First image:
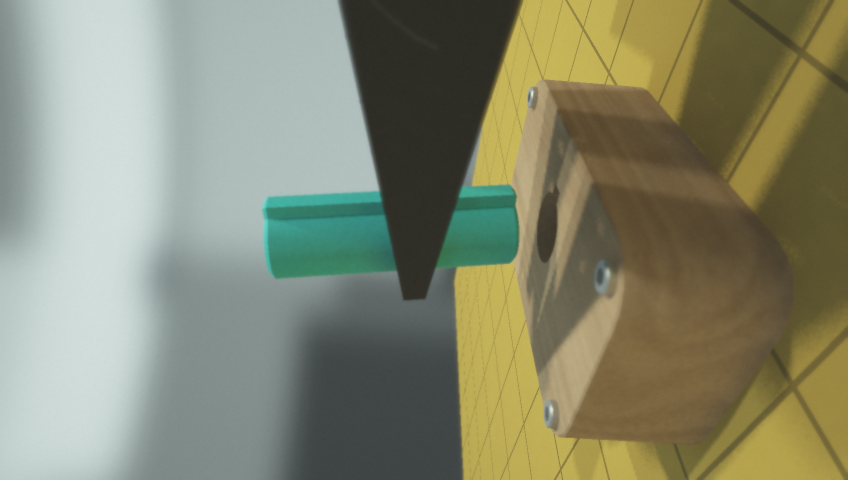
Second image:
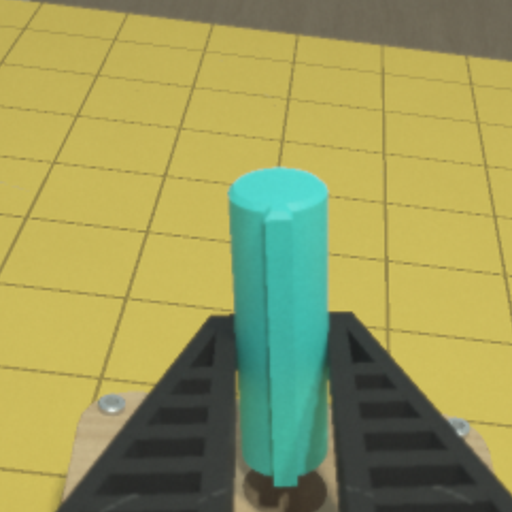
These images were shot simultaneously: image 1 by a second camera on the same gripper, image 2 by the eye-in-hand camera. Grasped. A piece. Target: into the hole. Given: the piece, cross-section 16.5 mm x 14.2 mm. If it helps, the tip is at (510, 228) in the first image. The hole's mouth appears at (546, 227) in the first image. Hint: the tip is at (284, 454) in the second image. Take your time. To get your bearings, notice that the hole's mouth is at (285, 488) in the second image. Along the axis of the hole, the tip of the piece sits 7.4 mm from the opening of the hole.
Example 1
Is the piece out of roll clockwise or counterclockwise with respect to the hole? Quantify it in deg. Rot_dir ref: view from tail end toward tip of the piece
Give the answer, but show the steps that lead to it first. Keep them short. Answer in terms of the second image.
Across its tip, its midline runs from (247, 455) to (322, 453)
Matched to the hole, that would run from (247, 455) to (322, 453)
So it's rolled about 0°
=> 0 degrees
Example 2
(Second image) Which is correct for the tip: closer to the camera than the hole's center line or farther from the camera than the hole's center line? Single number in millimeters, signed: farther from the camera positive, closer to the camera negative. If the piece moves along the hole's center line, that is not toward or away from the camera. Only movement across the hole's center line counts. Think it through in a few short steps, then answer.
The second image: tip at (284, 454), hole at (285, 488)
The first image: tip at (510, 228), hole at (546, 227)
Let g be the gap along the axis, d the offset away from the second image's camera, and s the offset to the right in the second image
s ≈ -0.8 mm
In the second image it looks 5.6 mm out along the axis: 0.73 g + 0.68 d = 5.6
In the first image it looks 0.7 mm across the axis (down is positive): 0.75 d - 0.66 s = 0.7
Solving: g = 7.5 mm, d = 0.2 mm
=> +0.2
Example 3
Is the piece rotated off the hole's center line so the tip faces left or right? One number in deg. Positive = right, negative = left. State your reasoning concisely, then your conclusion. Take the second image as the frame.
Tip at (284, 454)
30 mm back along its center line: (280, 295)
If it were straight, that would be at (304, 303)
The difference has a component of 25.2 px left
At about 6.67 px/mm, that's 25.2 / 6.67 = 3.8 mm
Its tail end leans asin(3.8 / 30) = 7° that way, so its tip points right
=> +7
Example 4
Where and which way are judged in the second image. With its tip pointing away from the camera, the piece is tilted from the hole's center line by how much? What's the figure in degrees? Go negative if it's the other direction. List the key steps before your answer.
Tip at (284, 454)
30 mm back along its center line: (280, 295)
If it were straight, that would be at (304, 303)
The difference has a component of 6.4 px farther from the camera
At about 3.69 px/mm, that's 6.4 / 3.69 = 1.7 mm
Its tail end leans asin(1.7 / 30) = 3° that way, so its tip points closer to the camera
=> -3
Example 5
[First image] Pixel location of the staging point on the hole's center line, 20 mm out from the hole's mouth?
(448, 220)
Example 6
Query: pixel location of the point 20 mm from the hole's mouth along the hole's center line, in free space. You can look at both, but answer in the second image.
(297, 396)
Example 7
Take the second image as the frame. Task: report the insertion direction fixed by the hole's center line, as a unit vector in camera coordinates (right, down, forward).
[-0.11, 0.78, 0.61]
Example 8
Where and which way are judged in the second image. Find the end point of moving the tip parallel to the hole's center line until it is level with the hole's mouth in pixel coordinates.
(280, 486)
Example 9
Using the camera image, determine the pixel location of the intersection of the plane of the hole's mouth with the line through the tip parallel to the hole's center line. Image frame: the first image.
(546, 231)
